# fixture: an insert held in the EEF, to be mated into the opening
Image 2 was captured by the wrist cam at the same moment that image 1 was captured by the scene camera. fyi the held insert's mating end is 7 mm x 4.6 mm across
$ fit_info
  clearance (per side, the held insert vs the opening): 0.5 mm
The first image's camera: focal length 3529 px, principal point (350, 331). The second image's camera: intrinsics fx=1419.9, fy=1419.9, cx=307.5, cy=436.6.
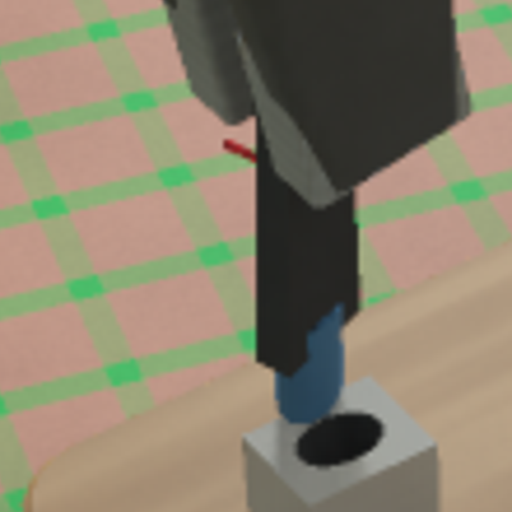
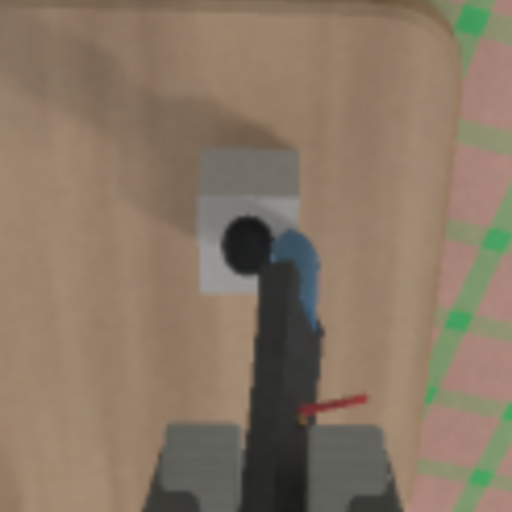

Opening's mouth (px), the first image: (339, 439)
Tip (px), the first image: (309, 401)
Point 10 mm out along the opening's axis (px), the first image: (334, 348)
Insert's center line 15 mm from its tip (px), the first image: (307, 268)
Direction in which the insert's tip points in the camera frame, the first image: [0.00, 0.73, 0.69]
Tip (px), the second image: (296, 252)
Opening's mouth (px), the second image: (248, 246)
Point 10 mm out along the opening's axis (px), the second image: (245, 308)
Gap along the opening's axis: 0.2 mm
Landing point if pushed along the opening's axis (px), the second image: (296, 250)
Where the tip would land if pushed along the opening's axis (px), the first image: (310, 404)
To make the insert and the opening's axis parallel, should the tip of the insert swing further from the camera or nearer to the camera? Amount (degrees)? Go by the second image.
1 degree further
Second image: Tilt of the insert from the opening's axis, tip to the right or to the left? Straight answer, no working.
Right
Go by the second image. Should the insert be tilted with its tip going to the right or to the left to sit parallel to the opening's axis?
Left
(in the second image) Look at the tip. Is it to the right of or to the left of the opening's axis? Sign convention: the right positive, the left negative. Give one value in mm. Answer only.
5.0
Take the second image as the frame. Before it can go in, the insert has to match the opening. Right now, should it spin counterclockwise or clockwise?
clockwise
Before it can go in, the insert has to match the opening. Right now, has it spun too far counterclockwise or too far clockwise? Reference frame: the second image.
counterclockwise
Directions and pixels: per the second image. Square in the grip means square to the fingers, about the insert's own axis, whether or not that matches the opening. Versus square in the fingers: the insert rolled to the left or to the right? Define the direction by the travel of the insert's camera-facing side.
Left
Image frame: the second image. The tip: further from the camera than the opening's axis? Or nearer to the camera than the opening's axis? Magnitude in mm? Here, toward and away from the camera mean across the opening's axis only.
0.3 mm further
